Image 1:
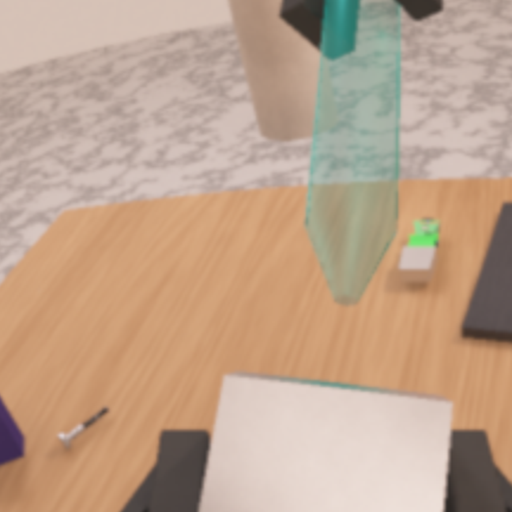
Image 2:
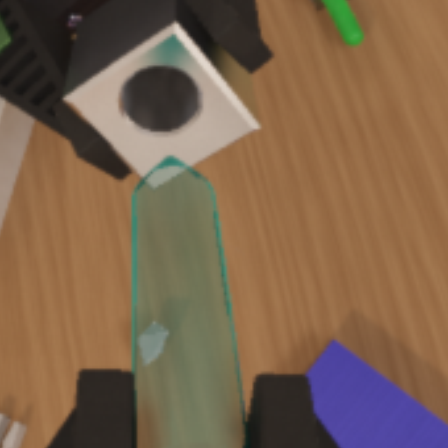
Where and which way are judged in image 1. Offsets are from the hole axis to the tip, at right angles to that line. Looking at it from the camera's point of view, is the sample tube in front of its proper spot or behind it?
behind

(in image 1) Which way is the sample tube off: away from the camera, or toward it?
away

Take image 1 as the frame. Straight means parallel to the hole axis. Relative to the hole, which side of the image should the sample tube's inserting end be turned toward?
Left

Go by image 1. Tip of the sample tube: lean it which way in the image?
Left
